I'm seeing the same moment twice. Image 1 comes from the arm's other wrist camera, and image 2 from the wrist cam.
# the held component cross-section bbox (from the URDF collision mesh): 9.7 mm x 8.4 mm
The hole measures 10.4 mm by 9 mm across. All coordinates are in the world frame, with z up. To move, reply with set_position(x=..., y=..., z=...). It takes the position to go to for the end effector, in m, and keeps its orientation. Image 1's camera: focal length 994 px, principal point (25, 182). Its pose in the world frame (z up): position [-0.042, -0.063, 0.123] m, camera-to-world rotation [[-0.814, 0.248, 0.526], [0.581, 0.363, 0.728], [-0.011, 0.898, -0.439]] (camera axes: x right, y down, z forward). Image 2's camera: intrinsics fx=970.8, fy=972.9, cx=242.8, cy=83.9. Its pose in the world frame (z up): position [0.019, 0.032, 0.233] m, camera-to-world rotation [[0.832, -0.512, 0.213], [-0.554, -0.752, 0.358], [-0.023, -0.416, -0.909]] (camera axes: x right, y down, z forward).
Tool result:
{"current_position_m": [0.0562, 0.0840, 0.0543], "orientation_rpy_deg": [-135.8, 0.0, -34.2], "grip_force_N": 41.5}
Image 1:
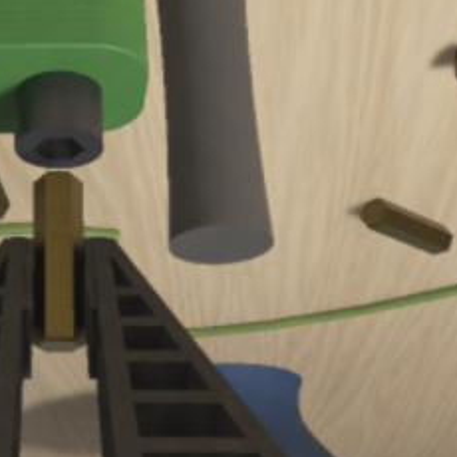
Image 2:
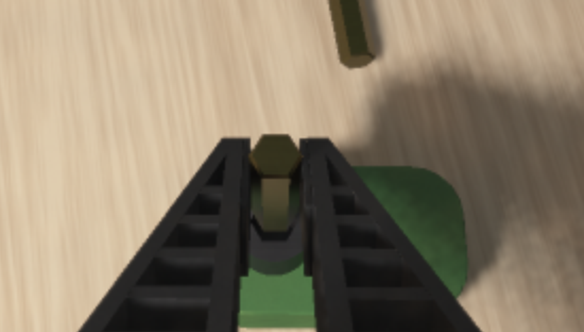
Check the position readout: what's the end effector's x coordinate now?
0.0562
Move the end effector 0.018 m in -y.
set_position(x=0.0562, y=0.0660, z=0.0543)
